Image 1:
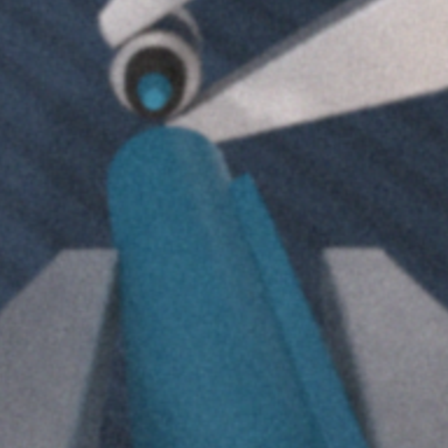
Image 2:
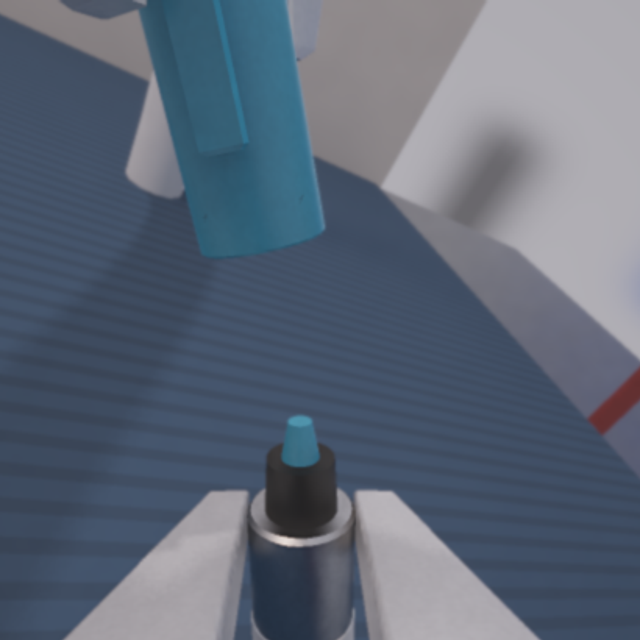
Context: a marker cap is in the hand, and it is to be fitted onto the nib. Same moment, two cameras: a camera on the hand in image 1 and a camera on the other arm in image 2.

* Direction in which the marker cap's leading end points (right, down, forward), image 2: [0.19, 0.90, 0.39]
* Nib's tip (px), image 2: [300, 421]
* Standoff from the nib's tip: 23 mm
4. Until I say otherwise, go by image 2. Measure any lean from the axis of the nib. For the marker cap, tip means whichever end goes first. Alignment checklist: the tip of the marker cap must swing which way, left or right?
left
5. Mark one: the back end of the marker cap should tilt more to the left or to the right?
right
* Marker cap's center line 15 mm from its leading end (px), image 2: [233, 100]
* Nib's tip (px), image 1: [153, 99]
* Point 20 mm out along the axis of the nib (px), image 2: [297, 269]
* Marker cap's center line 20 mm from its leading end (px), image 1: [190, 278]
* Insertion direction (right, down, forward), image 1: [-0.02, -0.25, 0.97]
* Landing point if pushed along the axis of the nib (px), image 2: [270, 421]
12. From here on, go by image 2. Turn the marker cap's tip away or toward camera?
toward
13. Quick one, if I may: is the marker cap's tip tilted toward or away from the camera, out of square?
Away
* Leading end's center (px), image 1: [167, 179]
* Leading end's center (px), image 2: [263, 242]
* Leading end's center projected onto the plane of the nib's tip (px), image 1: [168, 120]
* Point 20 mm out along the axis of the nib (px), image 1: [149, 144]
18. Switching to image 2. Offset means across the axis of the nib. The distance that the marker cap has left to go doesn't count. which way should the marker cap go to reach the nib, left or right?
right
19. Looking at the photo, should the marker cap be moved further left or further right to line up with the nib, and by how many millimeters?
Further right, 4 mm
